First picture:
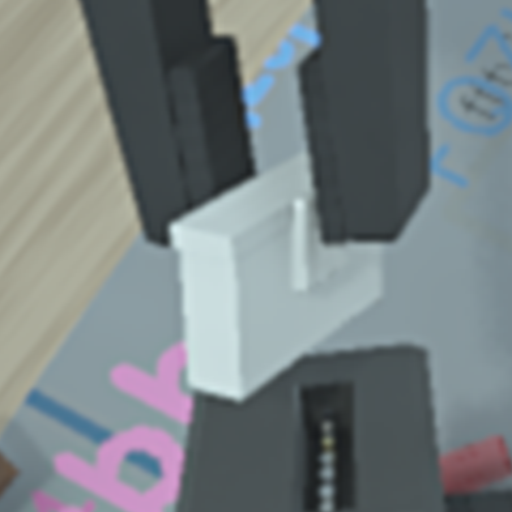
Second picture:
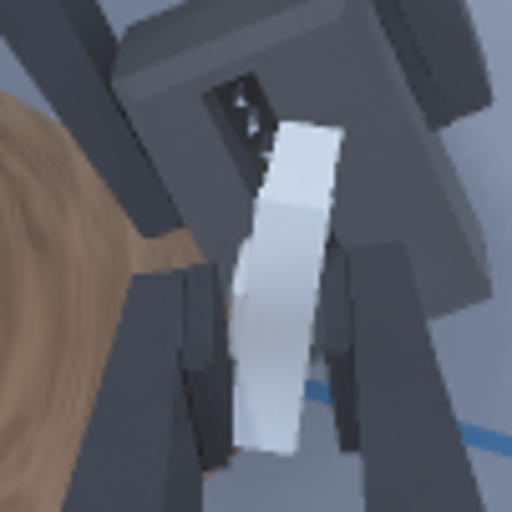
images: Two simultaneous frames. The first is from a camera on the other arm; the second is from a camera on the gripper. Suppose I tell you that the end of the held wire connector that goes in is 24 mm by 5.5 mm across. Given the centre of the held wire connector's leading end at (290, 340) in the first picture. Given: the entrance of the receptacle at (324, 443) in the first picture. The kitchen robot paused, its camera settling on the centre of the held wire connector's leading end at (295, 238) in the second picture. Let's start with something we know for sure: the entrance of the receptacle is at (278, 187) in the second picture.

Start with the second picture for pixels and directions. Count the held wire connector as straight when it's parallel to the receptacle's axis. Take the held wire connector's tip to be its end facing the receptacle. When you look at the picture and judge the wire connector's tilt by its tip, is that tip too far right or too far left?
The tip is too far right.
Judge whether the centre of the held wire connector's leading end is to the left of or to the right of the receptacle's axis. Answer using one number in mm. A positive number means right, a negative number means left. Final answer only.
1.8
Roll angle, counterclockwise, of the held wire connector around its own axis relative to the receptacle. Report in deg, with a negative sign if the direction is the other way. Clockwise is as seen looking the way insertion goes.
-31
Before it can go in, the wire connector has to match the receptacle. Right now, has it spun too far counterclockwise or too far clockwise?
clockwise
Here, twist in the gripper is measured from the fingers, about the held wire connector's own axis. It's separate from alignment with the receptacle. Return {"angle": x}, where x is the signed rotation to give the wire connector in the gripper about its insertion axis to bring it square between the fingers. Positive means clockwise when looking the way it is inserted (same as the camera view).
{"angle": -15}
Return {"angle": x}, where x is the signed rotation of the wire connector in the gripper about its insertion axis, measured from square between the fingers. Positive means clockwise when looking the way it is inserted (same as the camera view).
{"angle": 15}
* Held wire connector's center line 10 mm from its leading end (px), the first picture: (287, 239)
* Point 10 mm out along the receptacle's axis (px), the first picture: (311, 349)
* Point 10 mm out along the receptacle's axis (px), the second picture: (275, 237)
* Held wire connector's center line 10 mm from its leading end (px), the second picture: (283, 297)
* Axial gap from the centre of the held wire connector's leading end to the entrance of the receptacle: 10.9 mm
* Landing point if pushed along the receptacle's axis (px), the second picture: (297, 183)
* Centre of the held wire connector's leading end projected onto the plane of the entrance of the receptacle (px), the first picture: (305, 443)
